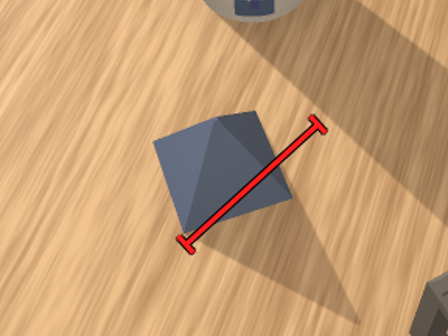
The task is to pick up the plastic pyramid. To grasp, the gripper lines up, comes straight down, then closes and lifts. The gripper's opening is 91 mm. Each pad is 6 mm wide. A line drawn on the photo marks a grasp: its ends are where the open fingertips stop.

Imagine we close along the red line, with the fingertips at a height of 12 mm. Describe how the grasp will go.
It slips out of the fingers as they lift.
